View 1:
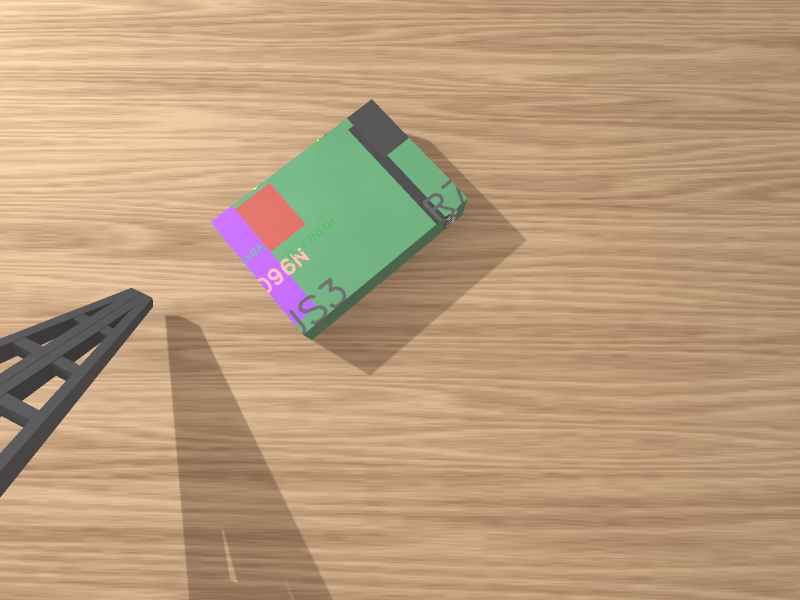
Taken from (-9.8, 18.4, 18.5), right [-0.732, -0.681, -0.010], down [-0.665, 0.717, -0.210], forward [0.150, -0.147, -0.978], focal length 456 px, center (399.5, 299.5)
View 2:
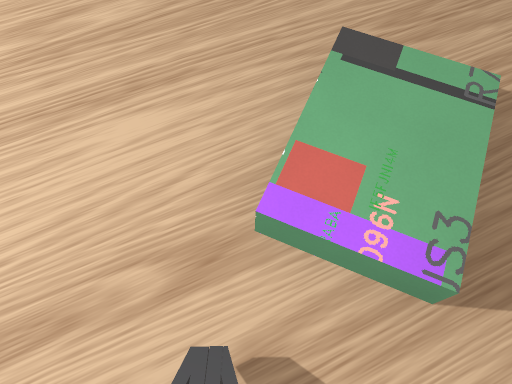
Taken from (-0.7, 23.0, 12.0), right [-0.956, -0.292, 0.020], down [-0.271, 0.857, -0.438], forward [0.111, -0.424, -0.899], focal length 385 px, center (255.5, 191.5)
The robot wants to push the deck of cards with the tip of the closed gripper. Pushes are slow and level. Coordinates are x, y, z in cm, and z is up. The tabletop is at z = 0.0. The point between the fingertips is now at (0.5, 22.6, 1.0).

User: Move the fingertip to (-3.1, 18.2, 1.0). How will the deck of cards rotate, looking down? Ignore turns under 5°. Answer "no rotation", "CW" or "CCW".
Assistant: CCW
